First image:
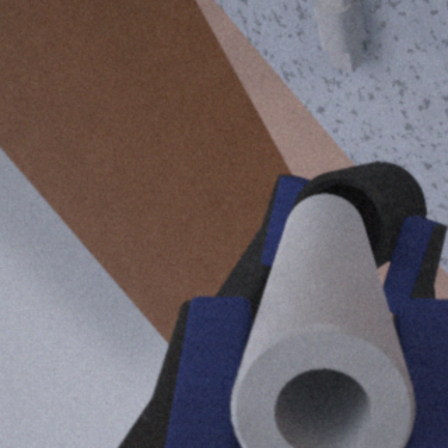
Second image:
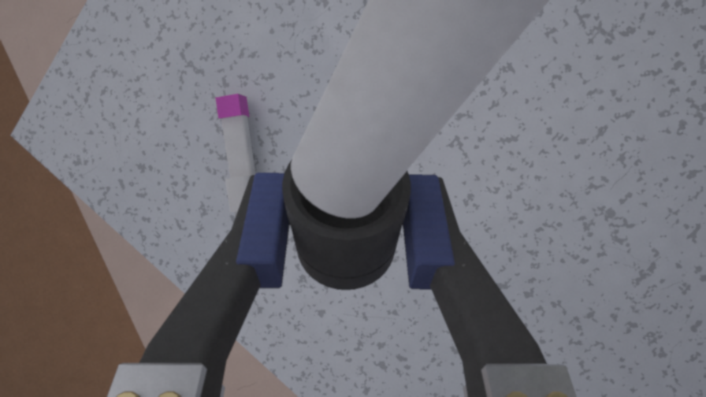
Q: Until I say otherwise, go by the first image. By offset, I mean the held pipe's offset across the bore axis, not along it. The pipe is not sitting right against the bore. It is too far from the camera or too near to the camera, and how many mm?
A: Too far from the camera, by 3.2 mm.

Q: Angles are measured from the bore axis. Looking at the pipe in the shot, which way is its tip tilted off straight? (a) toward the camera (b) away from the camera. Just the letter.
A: b

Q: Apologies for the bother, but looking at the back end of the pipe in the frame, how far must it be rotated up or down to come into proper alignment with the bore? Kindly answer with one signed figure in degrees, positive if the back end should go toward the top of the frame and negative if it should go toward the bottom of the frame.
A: +10°

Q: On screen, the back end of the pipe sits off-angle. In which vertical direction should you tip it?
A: Up
